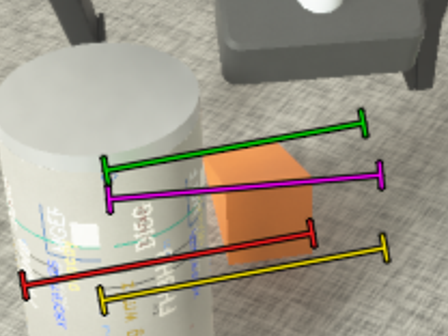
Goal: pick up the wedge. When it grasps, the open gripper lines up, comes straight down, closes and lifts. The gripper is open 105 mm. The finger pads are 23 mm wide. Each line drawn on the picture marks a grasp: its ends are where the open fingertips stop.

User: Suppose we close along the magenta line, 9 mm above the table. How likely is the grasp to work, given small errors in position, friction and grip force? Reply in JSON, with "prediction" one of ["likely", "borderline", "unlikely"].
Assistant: {"prediction": "likely"}
